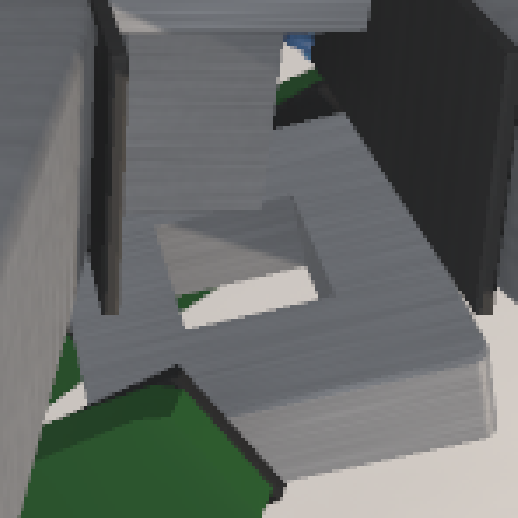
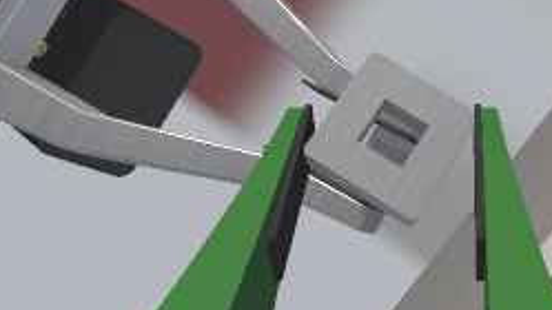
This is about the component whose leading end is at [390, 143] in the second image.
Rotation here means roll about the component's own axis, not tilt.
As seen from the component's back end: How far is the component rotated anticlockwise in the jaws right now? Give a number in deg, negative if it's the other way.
-30
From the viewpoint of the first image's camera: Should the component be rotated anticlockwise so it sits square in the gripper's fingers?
No
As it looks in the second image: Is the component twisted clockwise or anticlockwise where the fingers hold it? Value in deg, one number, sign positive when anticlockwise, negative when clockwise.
-30
